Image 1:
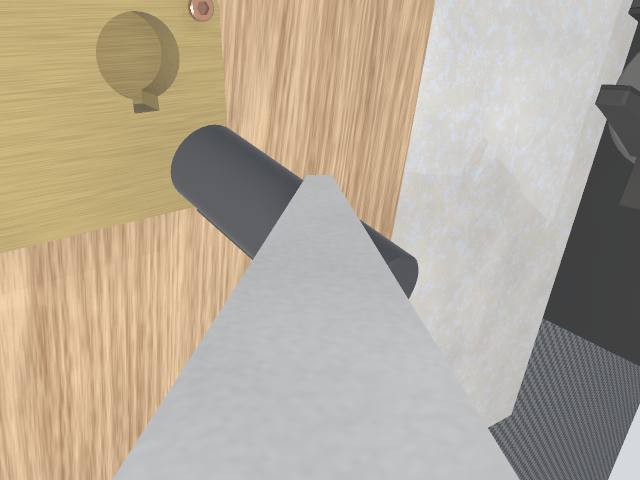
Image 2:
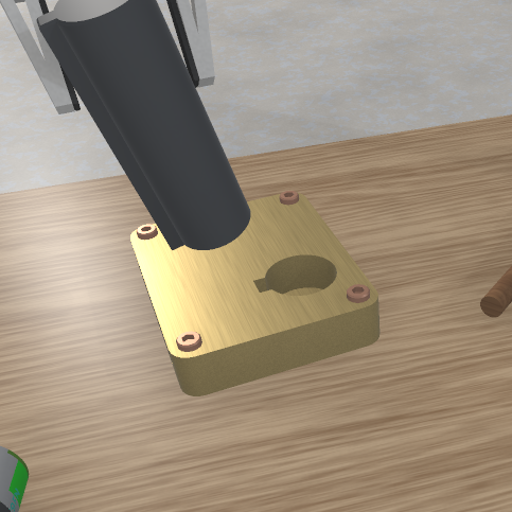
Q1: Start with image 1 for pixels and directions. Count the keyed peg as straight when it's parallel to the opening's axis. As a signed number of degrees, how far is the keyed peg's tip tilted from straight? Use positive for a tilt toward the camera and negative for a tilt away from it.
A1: +12°

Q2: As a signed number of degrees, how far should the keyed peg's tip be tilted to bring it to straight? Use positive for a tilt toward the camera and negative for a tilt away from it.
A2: -12°

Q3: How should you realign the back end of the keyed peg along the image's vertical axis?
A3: Tilt it up

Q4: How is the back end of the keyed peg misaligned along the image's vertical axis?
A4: Tilted down

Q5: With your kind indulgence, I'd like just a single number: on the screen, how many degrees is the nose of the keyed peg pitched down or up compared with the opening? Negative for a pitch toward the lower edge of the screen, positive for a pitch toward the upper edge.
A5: +9°

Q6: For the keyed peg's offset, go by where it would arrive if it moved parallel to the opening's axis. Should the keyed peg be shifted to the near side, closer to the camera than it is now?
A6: Yes

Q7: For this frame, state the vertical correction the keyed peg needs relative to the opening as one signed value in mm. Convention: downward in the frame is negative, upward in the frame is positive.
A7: +17.0 mm

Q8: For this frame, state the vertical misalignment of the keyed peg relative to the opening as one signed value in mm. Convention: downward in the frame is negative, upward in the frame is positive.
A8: -17.0 mm

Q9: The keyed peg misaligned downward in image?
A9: Yes
